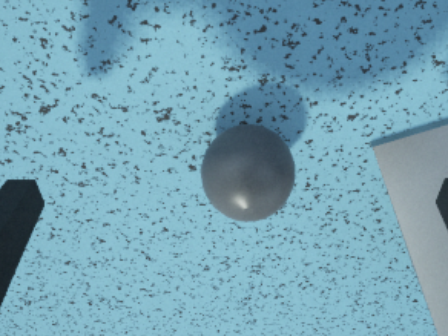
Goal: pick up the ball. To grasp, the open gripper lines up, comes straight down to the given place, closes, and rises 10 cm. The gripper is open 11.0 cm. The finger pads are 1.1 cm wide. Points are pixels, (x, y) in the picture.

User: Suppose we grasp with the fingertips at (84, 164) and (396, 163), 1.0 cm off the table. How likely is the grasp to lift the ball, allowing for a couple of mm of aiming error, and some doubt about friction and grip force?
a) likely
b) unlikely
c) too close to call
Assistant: a
